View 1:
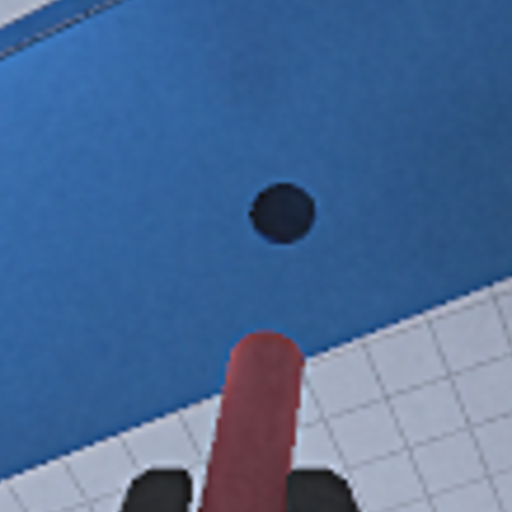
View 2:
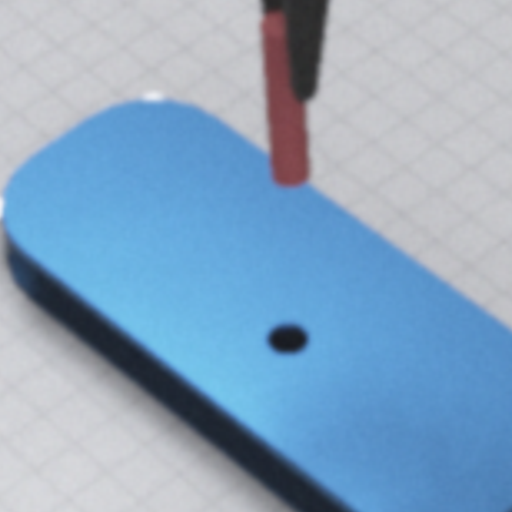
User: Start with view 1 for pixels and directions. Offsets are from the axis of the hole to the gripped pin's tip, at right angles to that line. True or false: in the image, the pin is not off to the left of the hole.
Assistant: False

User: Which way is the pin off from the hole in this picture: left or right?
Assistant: left

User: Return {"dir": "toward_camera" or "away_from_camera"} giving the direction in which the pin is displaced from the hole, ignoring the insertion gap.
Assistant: {"dir": "toward_camera"}

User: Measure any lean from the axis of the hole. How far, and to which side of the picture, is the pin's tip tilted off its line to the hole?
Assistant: 6.3° to the right

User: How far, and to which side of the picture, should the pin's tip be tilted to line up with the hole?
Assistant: 6.3° to the left
